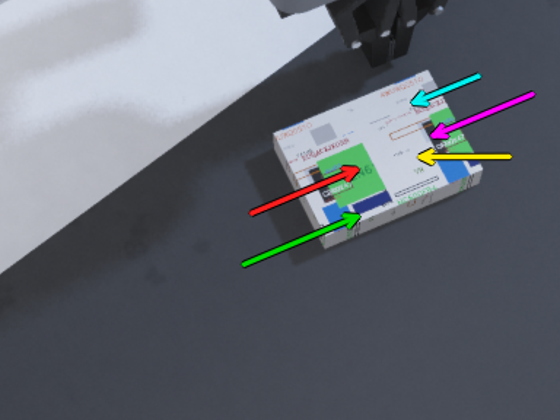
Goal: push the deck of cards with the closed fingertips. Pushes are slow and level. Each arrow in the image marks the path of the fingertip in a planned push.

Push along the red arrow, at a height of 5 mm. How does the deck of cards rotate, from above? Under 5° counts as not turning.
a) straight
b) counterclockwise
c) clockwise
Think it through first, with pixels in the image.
The push goes from (251, 213) to (356, 169).
In the image, it goes mostly right.
The center of mass is at (376, 158).
The push's line passes through the center of mass.
Pushing right, through the center of mass, slides it with almost no turn.
Answer: a
